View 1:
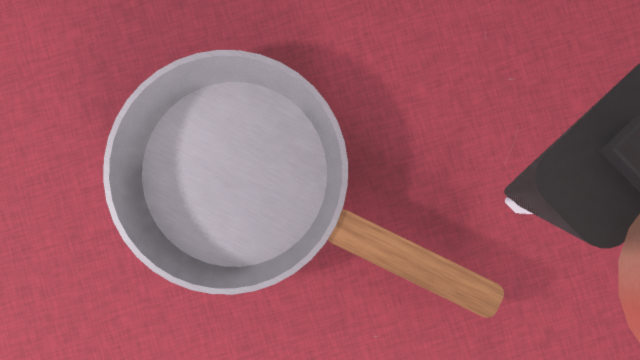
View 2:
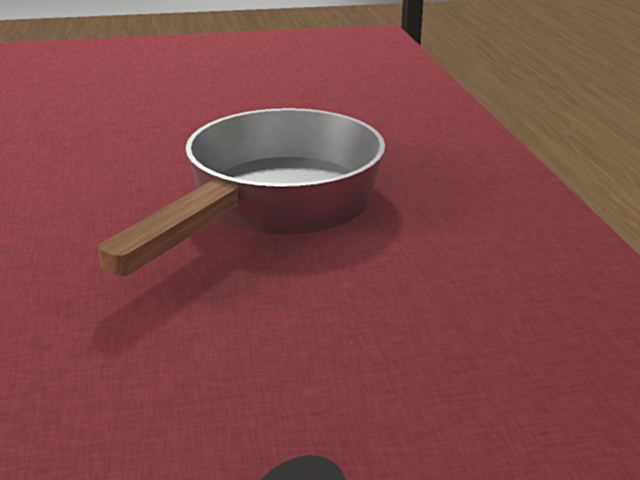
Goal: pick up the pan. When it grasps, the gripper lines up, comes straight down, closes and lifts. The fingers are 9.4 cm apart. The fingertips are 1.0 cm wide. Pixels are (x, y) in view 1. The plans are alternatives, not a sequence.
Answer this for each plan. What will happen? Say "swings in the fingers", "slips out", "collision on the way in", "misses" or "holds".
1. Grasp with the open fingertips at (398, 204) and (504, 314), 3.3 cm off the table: slips out
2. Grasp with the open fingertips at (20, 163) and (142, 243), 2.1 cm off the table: collision on the way in
